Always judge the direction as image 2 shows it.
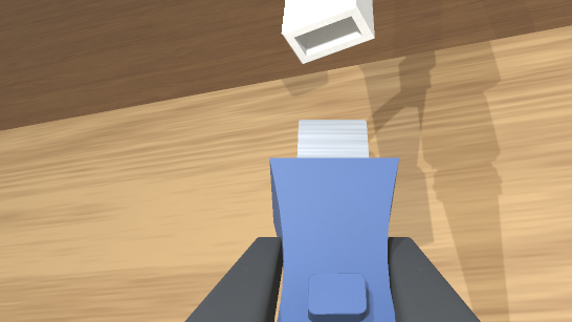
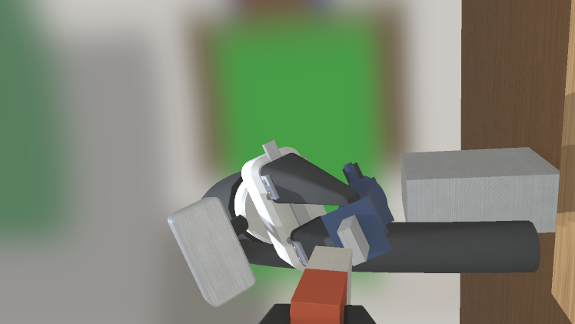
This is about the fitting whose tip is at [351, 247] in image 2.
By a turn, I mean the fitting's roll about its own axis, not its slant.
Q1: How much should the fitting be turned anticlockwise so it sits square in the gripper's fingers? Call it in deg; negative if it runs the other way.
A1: -1.3
